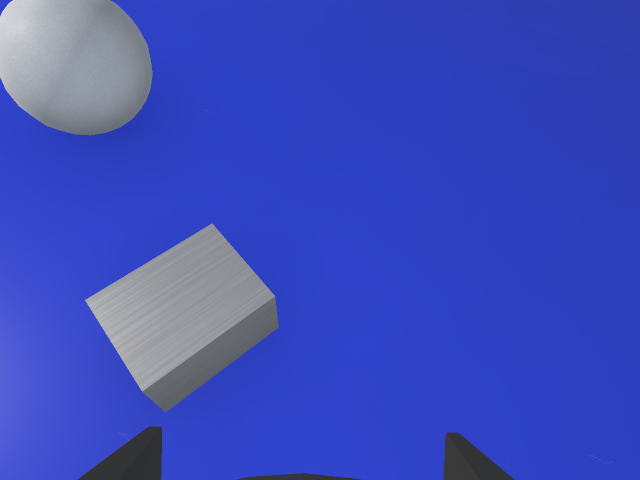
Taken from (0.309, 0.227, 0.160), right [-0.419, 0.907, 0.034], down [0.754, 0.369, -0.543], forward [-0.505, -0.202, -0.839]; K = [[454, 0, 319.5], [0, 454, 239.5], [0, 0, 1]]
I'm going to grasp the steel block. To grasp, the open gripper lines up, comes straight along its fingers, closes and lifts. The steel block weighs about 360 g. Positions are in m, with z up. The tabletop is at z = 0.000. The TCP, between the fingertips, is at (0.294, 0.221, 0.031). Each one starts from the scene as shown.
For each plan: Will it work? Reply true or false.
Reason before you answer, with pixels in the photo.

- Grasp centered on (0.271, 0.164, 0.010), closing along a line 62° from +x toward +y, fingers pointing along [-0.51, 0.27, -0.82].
Open fingertips: (138, 252) and (240, 412)
Their height above the table: 0.010 m
Way in: clear.
The fingers overlap it by 0.025 m from their tips.
Width at the pads: 0.037 m
Once gripped, the pads press on it head-on.
Weight: about 360 g
Center of mass: (189, 314)
The pads can hold that.
Answer: true

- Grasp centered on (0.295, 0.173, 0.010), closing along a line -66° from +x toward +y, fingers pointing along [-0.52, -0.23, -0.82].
Open fingertips: (49, 397) and (281, 402)
Their height above the table: 0.010 m
Way in: clear.
The fingers overlap it by 0.013 m from their tips.
They meet a corner or a slope.
That's too steep for friction to hold.
Answer: false

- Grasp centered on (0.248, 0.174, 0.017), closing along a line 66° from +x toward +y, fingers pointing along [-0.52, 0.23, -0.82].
Open fingertips: (185, 210) and (307, 349)
Their height above the table: 0.017 m
Way in: clear.
The fingers overlap it by 0.017 m from their tips.
Width at the pads: 0.036 m
Once gripped, the pads press on it head-on.
Weight: about 360 g
Center of mass: (189, 314)
The pads can hold that.
Answer: true

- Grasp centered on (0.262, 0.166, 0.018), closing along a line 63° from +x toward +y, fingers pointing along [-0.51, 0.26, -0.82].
Open fingertips: (151, 227) and (261, 382)
Their height above the table: 0.018 m
Way in: clear.
The fingers overlap it by 0.016 m from their tips.
Width at the pads: 0.036 m
Once gripped, the pads press on it head-on.
Weight: about 360 g
Center of mass: (189, 314)
The pads can hold that.
Answer: true

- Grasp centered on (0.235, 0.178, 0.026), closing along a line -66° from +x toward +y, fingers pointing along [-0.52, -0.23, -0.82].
Open fingertips: (163, 234) and (370, 240)
Their height above the table: 0.026 m
Way in: a finger hits the steel block at (156, 257).
Answer: false

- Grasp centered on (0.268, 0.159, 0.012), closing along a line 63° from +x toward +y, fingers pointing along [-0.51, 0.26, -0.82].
Open fingertips: (130, 239) and (233, 393)
Their height above the table: 0.012 m
Way in: clear.
The fingers overlap it by 0.023 m from their tips.
Width at the pads: 0.037 m
Once gripped, the pads press on it head-on.
Weight: about 360 g
Center of mass: (189, 314)
The pads can hold that.
Answer: true
